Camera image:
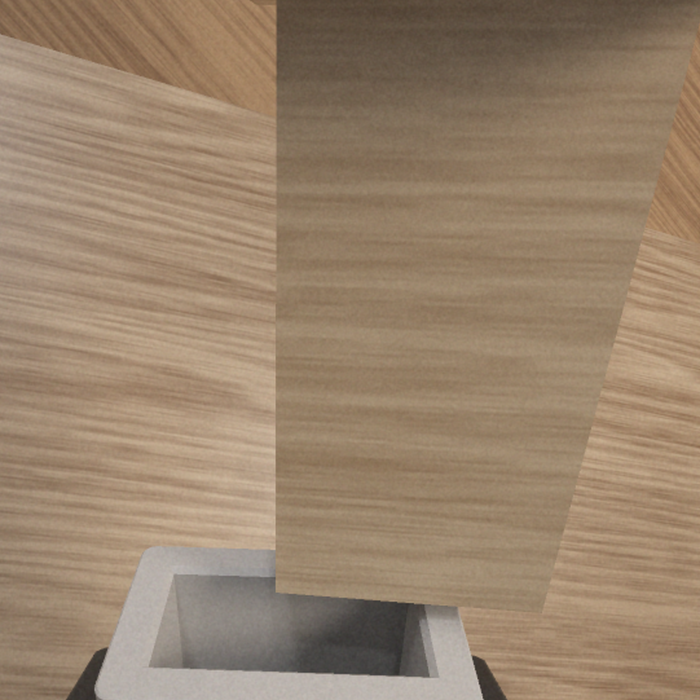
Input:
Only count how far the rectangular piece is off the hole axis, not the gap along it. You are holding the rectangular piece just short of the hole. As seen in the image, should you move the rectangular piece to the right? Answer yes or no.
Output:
No
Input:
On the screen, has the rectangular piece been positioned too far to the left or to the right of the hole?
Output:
It has been positioned too far to the right.
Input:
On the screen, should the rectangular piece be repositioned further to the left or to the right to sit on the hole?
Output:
It should be repositioned further to the left.
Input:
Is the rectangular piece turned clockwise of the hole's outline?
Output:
Yes.
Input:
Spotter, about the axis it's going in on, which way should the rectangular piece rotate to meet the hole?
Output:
Counterclockwise
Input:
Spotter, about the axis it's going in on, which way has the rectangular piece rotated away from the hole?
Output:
Clockwise
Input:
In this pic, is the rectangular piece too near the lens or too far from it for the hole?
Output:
Too far
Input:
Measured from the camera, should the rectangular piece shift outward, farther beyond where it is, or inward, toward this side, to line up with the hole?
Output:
Inward
